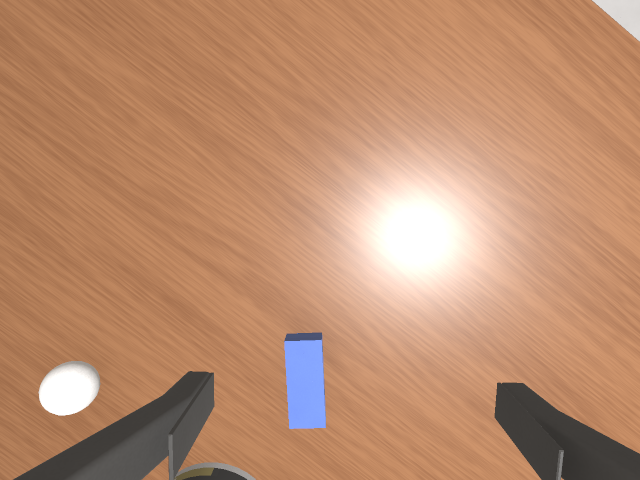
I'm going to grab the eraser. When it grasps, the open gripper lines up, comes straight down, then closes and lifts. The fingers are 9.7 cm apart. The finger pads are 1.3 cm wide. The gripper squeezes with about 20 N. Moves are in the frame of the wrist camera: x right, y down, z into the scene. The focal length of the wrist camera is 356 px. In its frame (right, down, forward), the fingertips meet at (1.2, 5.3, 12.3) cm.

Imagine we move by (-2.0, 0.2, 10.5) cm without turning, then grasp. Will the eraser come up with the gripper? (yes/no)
no

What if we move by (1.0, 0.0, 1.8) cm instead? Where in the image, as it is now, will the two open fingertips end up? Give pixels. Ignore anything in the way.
(251, 370) and (497, 379)
